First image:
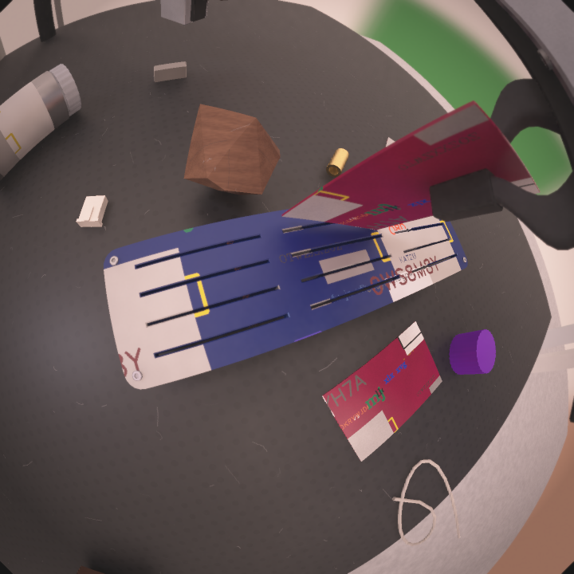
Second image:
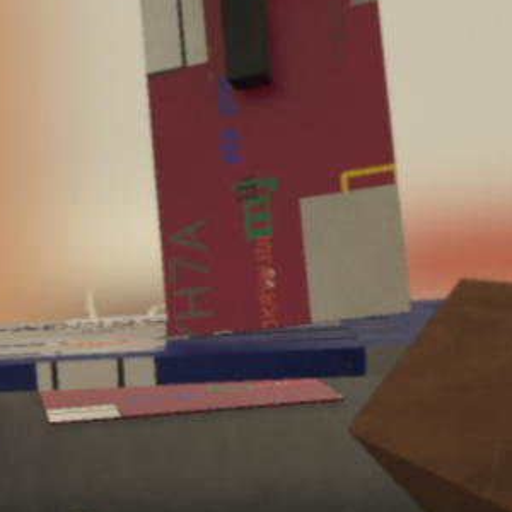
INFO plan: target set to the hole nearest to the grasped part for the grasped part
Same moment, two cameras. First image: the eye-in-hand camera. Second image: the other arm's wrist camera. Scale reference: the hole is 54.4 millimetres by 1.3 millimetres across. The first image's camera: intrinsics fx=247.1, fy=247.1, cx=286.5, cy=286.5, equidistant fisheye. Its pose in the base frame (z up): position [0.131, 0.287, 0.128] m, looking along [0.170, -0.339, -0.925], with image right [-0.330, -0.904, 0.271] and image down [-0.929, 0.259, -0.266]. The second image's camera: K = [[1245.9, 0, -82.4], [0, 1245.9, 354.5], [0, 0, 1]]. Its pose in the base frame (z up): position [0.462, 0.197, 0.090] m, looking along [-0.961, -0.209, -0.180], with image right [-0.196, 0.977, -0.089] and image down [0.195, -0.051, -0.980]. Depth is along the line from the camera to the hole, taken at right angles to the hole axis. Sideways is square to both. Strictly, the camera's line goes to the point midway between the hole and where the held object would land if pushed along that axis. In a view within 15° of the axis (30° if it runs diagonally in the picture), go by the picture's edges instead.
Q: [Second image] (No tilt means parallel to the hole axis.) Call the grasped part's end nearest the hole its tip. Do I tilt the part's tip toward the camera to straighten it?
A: No.

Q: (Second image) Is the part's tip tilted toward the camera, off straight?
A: Yes.

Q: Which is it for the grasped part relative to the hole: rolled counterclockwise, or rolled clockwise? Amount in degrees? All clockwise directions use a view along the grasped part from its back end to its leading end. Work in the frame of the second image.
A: clockwise, 15°

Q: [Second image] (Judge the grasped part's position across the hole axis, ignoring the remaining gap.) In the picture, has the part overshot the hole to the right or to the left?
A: It has overshot to the right.

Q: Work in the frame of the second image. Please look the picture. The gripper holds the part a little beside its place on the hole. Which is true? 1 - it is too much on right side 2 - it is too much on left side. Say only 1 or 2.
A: 1

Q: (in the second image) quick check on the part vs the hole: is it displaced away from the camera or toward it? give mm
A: away from the camera, 1.8 mm

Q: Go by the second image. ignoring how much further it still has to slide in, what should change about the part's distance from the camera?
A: make it closer
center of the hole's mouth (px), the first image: [333, 222]
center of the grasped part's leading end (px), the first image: [334, 222]
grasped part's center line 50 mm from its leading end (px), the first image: [417, 191]
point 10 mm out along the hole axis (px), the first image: [342, 211]
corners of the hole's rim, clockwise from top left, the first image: [284, 229], [371, 215], [372, 217], [285, 231]
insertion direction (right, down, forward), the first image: [-0.27, 0.27, 0.93]
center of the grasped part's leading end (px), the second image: [284, 326]
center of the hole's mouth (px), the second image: [277, 341]
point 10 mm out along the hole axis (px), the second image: [276, 298]
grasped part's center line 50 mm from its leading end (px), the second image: [264, 113]
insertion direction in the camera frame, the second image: [0.09, 0.98, 0.18]
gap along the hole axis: 3.0 mm
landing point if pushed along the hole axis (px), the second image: [285, 339]
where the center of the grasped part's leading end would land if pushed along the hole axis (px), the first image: [331, 225]

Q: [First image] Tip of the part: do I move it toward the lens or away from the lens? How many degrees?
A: Toward the lens, 7°

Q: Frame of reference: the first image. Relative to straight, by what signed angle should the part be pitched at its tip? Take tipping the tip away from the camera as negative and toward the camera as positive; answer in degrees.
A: +7°
